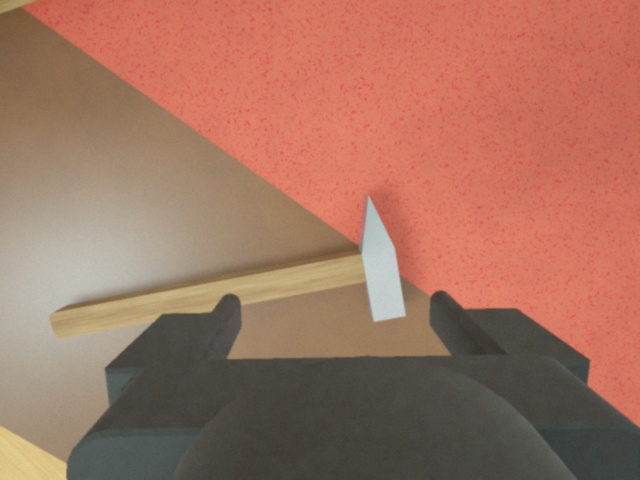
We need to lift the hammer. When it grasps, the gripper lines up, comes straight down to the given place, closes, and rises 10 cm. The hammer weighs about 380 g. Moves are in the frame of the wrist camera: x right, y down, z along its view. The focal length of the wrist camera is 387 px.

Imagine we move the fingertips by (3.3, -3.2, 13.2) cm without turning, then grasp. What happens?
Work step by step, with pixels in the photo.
Open fingertips: (318, 238) and (422, 236)
Their height above the table: 0.4 cm
Way in: clear.
The fingers overlap it by 2.0 cm from their tips.
Width at the pads: 2.2 cm
Once gripped, the pads press on it about 10° from head-on.
Weight: about 380 g
Center of mass: (353, 271), 2.9 cm horizontally from the middle of where it's gripped
The pads can hold that.
Answer: It's held firmly, and lifts cleanly.
